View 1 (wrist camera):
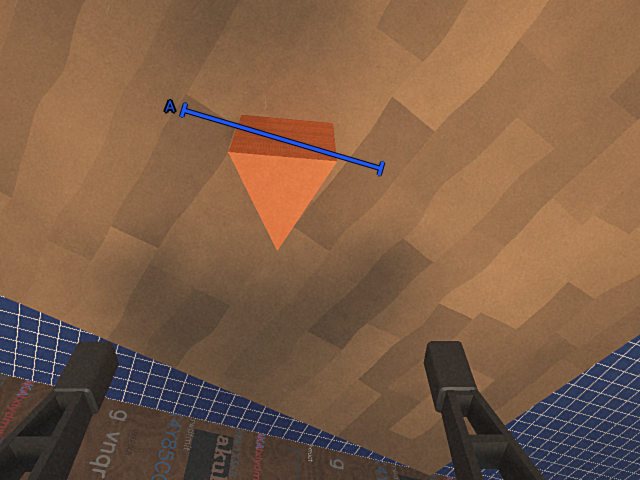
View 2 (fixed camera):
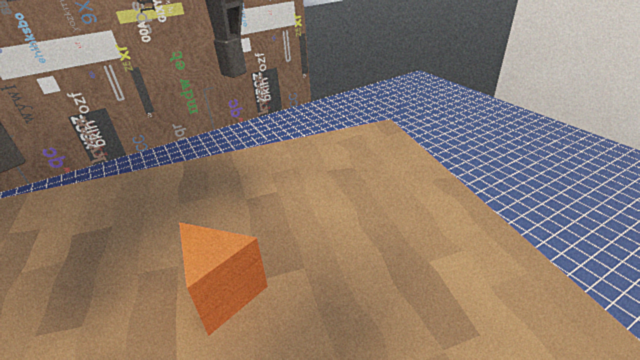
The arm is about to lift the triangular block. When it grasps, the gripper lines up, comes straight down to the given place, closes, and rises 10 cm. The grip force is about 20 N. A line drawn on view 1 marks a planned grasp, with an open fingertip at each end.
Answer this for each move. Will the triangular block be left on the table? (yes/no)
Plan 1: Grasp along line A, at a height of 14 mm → no
